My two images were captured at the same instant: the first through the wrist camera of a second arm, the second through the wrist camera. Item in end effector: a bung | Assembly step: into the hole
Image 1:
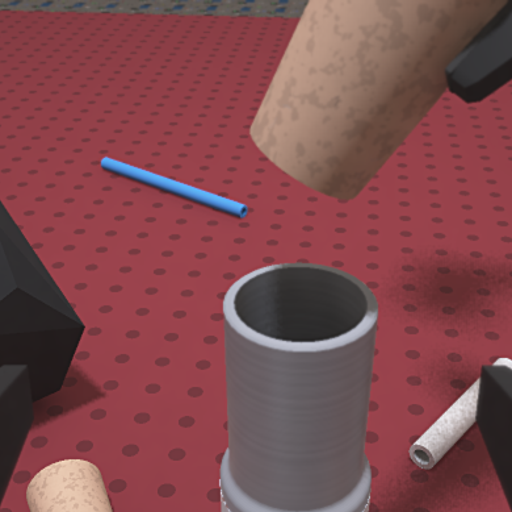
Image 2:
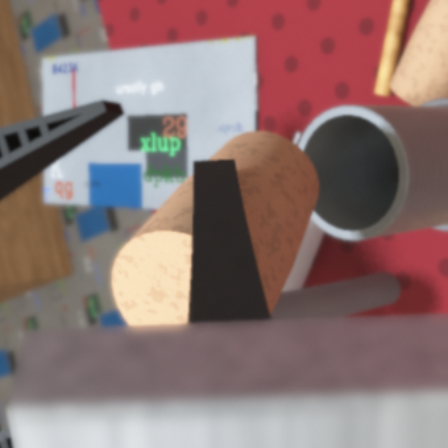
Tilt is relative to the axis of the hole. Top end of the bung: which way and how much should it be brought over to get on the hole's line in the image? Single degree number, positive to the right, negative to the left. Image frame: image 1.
-30°

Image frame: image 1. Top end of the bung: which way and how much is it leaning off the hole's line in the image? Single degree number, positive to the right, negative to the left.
30°

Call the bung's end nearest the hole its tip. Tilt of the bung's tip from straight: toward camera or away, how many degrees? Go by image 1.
Toward, 4°

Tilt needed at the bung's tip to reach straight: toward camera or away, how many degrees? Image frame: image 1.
Away, 4°
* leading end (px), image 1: (304, 160)
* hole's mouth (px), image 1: (300, 302)
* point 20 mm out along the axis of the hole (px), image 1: (303, 197)
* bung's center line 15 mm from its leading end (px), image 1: (358, 75)
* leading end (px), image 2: (266, 179)
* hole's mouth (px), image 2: (347, 172)
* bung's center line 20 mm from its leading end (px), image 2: (226, 239)
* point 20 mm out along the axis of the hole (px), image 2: (287, 177)
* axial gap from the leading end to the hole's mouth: 26 mm
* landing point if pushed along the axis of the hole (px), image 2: (347, 172)
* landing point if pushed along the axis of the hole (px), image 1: (300, 302)

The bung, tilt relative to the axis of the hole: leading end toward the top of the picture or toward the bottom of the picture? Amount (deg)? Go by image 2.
27° up

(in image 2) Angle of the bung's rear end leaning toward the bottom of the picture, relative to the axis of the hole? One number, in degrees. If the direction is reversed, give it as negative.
+27
